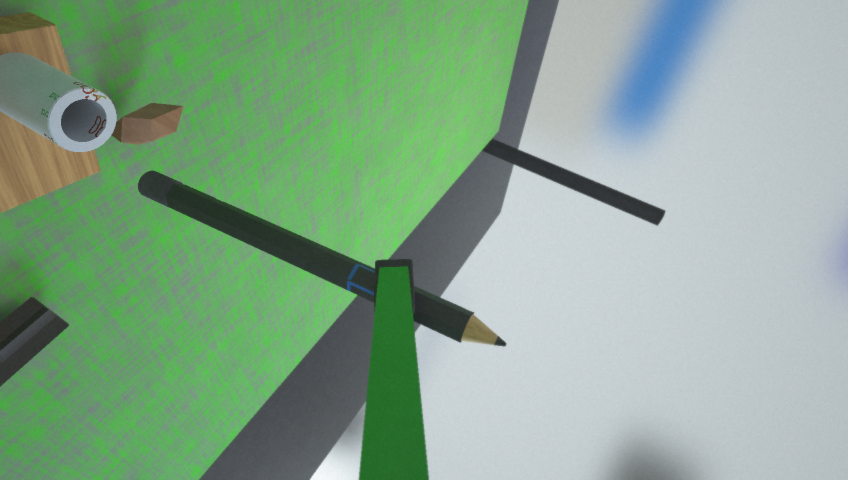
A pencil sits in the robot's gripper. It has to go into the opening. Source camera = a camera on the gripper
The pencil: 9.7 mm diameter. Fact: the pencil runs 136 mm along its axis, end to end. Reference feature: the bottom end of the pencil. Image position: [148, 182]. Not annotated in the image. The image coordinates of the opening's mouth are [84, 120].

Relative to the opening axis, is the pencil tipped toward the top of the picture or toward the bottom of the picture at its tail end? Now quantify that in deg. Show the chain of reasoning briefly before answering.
Leading end at [148, 182]
50 mm back along its center line: [260, 233]
If it were straight, that would be at [254, 243]
The difference has a component of 11.9 px toward the top of the picture
At about 3.11 px/mm, that's 11.9 / 3.11 = 3.8 mm
Its tail end leans asin(3.8 / 50) = 4° that way, so its leading end points toward the bottom of the picture
So: up, 4 deg

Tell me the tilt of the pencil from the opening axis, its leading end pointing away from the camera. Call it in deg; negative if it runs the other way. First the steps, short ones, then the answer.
If it were straight, the pencil would be seen about 45° from end-on
It's seen about 45° from end-on
Its tail end leans 45 - 45 = 0°
So: 0

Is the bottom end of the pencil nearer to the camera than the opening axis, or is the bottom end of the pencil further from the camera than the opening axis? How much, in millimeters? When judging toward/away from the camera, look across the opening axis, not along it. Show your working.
Leading end at [148, 182], opening at [84, 120]
Gap along the axis ≈ 37.3 mm
Pushed straight in, it lands at [79, 143]
Its miss has a component of 8.8 px further from the camera
Scale that way ≈ 2.58 px/mm
Offset = 8.8 / 2.58 = 3.4 mm
So: further, 3.4 mm

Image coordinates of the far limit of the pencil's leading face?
[155, 186]

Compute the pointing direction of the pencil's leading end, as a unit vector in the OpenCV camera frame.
[-0.89, -0.37, 0.27]

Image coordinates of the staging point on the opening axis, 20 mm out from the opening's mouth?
[120, 141]

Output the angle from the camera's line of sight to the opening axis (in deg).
37 deg

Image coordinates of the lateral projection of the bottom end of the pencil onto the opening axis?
[154, 159]

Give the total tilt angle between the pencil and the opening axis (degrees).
4 deg
